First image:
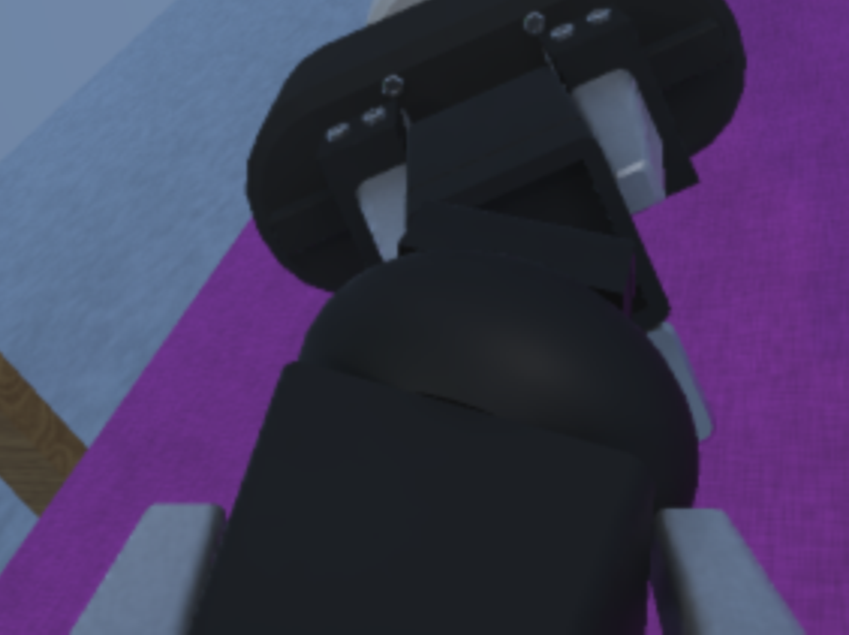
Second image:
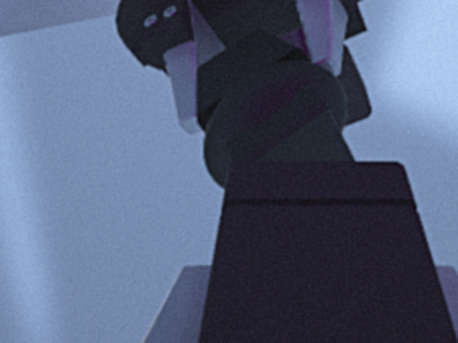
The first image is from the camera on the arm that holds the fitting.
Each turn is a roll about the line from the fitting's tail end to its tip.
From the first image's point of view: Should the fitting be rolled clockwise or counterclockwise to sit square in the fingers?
Clockwise

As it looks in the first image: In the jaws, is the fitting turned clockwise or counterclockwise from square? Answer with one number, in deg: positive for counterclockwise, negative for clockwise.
3

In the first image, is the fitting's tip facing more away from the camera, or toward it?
Away

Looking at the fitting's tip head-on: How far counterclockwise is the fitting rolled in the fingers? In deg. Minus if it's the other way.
-3
